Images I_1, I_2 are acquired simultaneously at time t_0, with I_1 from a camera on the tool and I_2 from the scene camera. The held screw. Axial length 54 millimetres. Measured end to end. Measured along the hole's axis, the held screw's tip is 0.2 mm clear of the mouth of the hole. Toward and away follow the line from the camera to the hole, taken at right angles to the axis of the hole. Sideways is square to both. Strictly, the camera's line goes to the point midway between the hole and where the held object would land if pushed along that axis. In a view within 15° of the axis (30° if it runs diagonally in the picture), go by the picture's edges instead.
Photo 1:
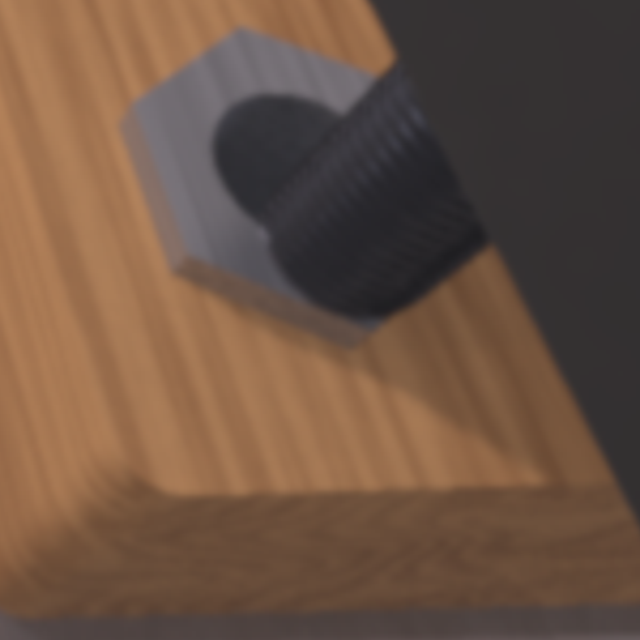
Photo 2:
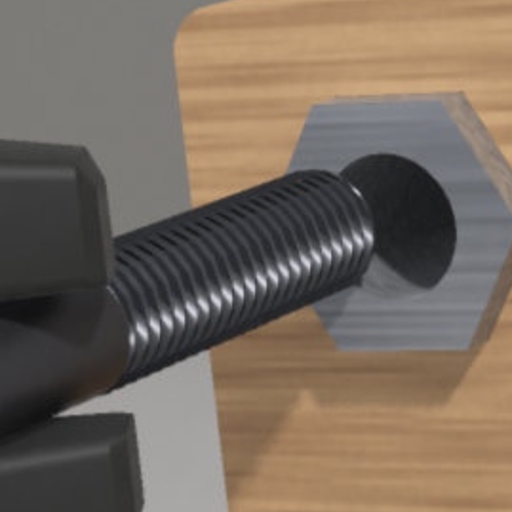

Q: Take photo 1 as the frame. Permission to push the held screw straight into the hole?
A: No. Shift the held screw 3.8 mm to the left and 2.7 mm further from the camera. Then guide it straight in.

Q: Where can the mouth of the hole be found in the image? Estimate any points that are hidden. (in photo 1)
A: (302,169)

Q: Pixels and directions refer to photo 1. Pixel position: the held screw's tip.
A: (338,249)

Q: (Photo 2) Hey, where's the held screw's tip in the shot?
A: (322,229)

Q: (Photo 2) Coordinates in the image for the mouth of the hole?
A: (389,227)

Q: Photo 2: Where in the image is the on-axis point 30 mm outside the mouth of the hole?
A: (123,338)

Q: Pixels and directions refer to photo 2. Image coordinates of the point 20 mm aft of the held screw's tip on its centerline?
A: (148,299)

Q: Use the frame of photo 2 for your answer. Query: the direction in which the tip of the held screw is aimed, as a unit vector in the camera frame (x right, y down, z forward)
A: [0.41, -0.18, 0.90]

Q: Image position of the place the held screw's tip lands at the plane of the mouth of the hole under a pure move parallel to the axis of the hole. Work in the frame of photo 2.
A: (323,228)

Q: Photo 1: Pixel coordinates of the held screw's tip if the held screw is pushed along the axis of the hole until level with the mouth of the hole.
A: (337,250)

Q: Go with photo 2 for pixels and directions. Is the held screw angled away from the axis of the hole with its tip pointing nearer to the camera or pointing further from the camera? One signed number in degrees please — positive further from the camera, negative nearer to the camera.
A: 0.0
